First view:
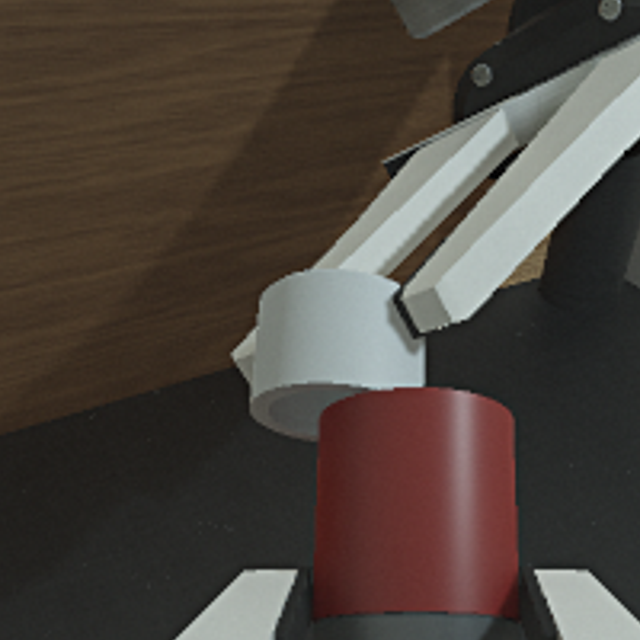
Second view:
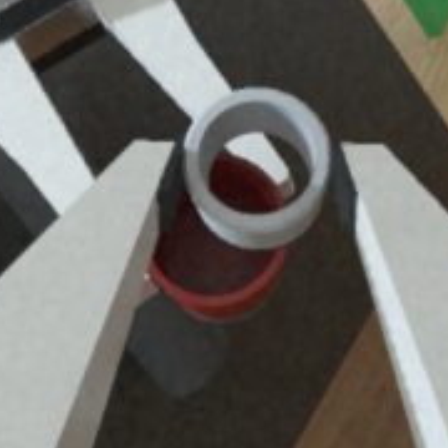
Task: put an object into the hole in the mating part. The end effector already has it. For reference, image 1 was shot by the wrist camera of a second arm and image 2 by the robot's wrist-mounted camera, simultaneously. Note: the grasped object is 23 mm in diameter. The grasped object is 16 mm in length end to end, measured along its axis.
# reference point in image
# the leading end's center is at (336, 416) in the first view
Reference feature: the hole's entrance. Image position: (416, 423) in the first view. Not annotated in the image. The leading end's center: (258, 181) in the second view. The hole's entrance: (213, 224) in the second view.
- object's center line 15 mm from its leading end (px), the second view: (256, 157)
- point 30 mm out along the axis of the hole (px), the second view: (198, 174)
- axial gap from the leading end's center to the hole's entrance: 0.5 mm
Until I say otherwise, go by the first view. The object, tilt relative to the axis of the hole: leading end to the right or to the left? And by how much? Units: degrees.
left, 2°
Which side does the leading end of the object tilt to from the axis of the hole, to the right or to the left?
left
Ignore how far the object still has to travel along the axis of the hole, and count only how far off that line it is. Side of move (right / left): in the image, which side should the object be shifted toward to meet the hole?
Right
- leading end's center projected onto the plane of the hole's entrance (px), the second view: (258, 182)
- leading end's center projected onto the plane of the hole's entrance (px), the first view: (336, 420)
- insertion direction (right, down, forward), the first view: [0.00, 0.96, -0.27]
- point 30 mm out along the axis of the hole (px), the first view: (416, 229)
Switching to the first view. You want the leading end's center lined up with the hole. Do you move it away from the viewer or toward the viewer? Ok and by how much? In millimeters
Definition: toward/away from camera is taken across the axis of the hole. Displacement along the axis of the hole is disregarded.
away, 0.8 mm
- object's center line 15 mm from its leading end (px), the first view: (342, 315)
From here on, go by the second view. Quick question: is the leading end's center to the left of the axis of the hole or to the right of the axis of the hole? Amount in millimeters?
right, 7.9 mm
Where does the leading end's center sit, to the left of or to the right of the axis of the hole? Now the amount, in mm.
right, 7.9 mm
